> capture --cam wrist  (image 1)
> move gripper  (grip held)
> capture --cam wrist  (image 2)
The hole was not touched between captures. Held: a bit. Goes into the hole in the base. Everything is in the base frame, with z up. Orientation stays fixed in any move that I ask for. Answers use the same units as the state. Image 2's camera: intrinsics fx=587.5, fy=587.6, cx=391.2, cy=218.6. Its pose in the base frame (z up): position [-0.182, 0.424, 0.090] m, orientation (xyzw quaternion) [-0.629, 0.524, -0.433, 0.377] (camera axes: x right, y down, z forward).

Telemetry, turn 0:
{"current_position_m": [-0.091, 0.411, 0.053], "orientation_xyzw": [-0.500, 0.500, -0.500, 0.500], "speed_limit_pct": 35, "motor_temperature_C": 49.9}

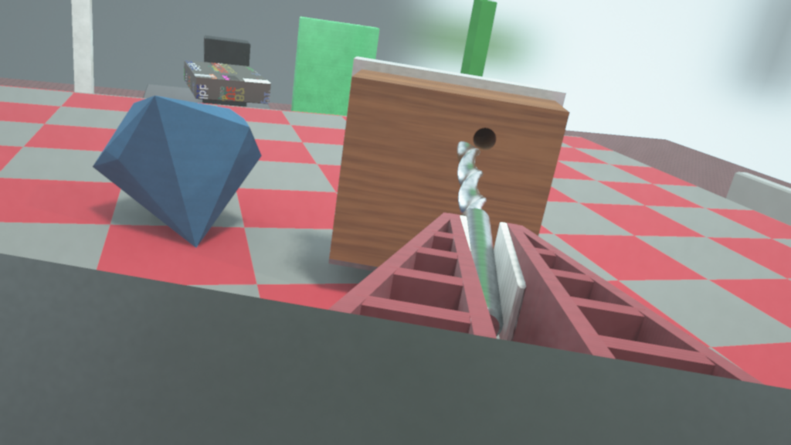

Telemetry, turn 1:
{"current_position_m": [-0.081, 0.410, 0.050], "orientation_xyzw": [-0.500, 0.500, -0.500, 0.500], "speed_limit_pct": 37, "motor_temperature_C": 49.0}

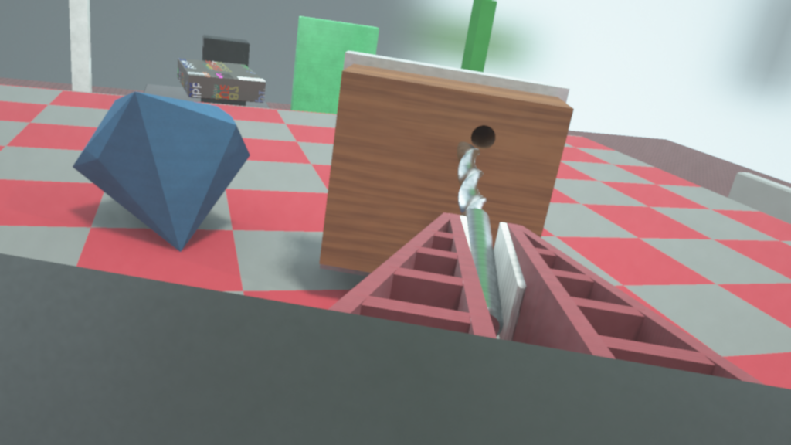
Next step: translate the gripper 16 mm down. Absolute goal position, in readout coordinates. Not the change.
[-0.081, 0.410, 0.034]
